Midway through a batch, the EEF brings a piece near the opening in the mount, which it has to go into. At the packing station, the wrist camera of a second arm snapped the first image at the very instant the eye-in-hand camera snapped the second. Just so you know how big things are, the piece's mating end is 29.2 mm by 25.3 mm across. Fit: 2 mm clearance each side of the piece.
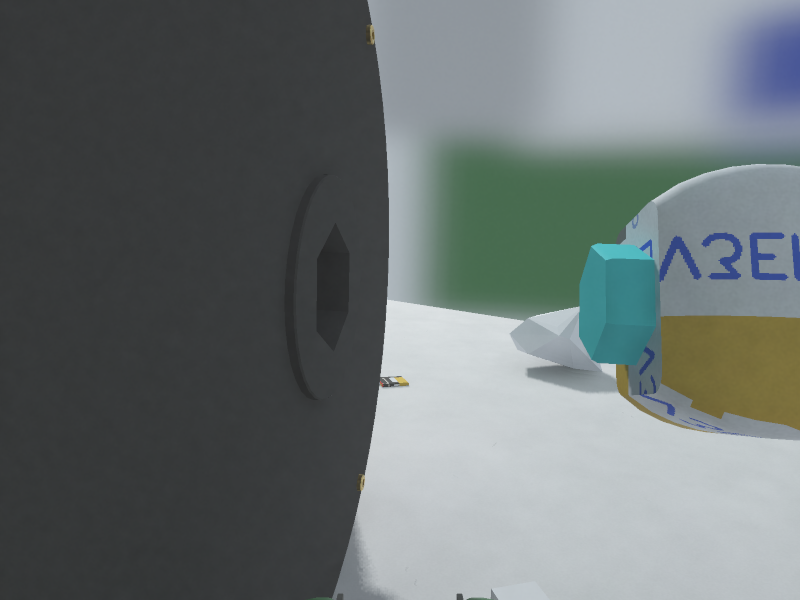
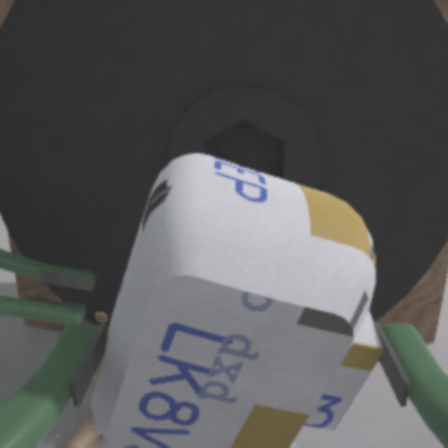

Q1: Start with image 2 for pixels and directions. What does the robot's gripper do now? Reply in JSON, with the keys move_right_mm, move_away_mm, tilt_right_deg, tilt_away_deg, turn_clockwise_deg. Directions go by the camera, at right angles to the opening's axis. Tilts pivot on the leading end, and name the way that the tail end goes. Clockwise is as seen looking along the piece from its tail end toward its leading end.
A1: {"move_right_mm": 0.9, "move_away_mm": -0.1, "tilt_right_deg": -3, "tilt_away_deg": 0, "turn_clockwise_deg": -19}
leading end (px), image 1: (591, 301)
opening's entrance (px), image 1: (334, 288)
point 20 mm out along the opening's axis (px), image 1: (410, 292)
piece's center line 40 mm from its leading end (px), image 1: (768, 309)
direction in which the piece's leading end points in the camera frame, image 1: [-0.99, -0.05, 0.10]
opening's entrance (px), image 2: (243, 163)
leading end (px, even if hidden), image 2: (227, 242)
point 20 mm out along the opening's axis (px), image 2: (240, 182)
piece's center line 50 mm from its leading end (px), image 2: (221, 372)
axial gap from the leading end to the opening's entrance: 63.9 mm
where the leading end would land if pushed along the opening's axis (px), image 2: (241, 163)
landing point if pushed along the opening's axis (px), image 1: (333, 288)
